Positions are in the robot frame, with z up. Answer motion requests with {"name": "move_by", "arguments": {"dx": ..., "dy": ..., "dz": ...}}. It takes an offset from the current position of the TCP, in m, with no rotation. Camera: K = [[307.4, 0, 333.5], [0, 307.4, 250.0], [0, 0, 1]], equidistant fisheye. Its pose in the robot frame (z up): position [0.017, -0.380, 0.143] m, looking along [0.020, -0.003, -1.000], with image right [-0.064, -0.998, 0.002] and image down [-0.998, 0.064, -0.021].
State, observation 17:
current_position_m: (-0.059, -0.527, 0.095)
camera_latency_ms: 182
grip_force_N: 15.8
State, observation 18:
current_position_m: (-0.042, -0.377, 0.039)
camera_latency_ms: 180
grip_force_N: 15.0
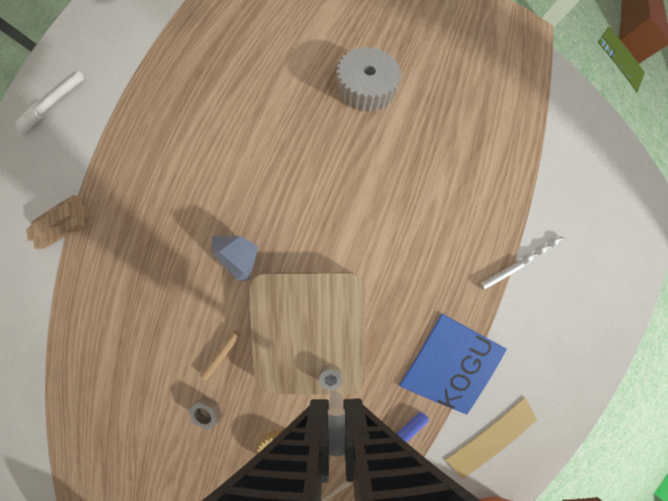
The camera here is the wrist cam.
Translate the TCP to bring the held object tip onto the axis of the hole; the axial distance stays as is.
{"name": "move_by", "arguments": {"dx": 0.003, "dy": 0.002, "dz": 0.000}}
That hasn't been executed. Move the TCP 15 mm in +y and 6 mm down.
{"name": "move_by", "arguments": {"dx": 0.000, "dy": 0.015, "dz": -0.006}}
